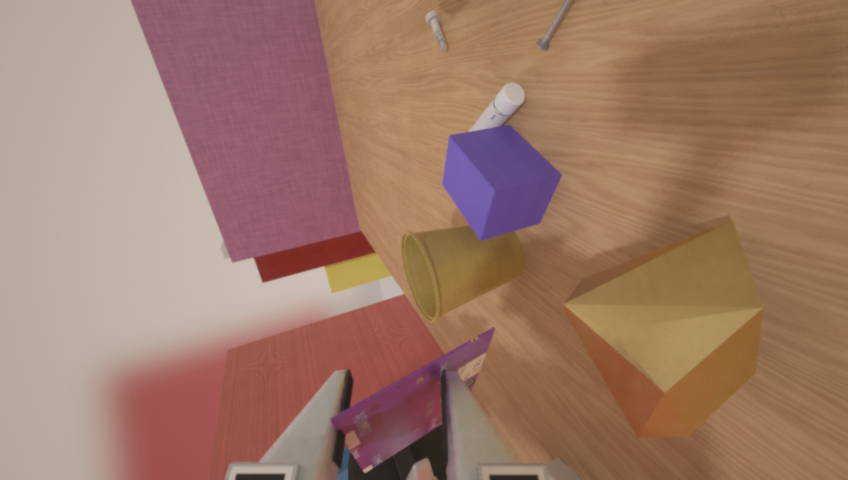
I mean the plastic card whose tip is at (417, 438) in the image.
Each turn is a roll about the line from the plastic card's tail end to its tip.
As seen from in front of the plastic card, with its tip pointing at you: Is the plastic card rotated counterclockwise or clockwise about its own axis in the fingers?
clockwise

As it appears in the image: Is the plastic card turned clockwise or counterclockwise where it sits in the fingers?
counterclockwise

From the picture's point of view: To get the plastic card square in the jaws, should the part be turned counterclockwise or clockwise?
clockwise

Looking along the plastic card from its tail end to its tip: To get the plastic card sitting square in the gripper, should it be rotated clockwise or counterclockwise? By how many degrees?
clockwise, 30°

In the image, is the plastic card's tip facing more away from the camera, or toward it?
away
